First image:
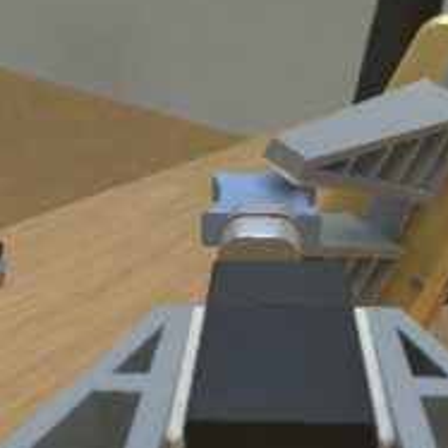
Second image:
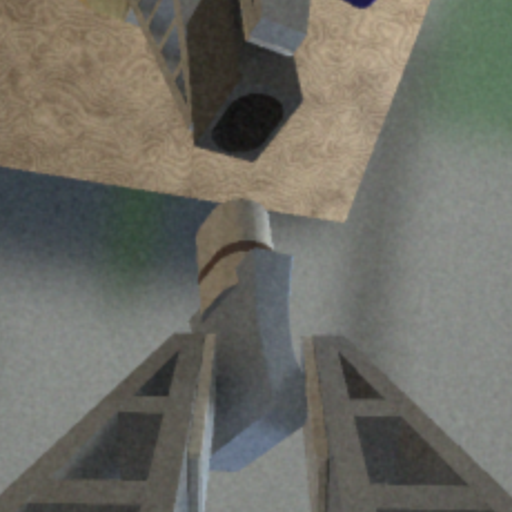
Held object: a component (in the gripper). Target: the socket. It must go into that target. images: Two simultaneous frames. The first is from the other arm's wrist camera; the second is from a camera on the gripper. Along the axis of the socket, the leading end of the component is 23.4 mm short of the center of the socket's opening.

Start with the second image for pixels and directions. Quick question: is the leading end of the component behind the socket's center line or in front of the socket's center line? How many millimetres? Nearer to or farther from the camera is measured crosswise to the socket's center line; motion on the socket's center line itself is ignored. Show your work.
The second image: tip at (231, 224), socket at (247, 124)
The first image: tip at (259, 259), socket at (279, 301)
Let g be the gap along the axis, d the offset away from the second image's camera, and s the offset to the right in the second image
s ≈ -5.4 mm
In the second image it looks 17.9 mm out along the axis: 0.73 g + 0.68 d + 0.02 s = 17.9
In the first image it looks -3.8 mm across the axis (right is positive): -0.85 d + 0.53 s = -3.8
Solving: g = 23.6 mm, d = 1.1 mm
Answer: Behind, 1.1 mm

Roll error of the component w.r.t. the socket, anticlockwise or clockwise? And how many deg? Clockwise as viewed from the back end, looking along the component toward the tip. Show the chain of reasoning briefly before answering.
Across its tip, its midline runs from (206, 219) to (254, 229)
Matched to the socket, that would run from (206, 218) to (254, 229)
So it's rolled about 1° anticlockwise
Answer: Anticlockwise, 1°

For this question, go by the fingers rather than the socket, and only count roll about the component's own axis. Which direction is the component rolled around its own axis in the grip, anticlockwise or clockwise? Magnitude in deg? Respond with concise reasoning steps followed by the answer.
Across its tip, its midline runs from (206, 219) to (254, 229)
Square in the fingers, that would run from (204, 226) to (257, 221)
So it's rolled about 28° clockwise
Answer: Clockwise, 28°

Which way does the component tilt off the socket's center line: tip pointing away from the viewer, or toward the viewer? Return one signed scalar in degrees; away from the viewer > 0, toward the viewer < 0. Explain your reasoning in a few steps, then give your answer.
If it were straight, the component would be seen about 55° from end-on
It's seen about 55° from end-on
Its back end leans 55 - 55 = 0°
Answer: 0

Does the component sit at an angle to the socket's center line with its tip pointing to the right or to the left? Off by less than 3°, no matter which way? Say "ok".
ok

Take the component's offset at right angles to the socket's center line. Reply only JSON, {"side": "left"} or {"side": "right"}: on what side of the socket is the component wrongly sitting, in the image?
{"side": "left"}

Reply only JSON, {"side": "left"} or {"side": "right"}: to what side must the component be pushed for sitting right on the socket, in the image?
{"side": "right"}
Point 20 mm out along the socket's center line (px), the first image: (278, 248)
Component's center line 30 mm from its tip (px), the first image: (263, 203)
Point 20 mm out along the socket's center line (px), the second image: (257, 202)
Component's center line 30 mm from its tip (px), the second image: (247, 381)
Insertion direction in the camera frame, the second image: [-0.10, -0.76, 0.65]
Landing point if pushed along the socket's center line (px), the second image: (221, 131)
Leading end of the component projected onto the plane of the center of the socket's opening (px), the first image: (256, 322)

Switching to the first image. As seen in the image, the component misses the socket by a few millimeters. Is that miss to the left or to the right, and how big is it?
To the left, 3.7 mm

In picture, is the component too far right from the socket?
No

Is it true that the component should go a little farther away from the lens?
No

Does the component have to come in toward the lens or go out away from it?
in
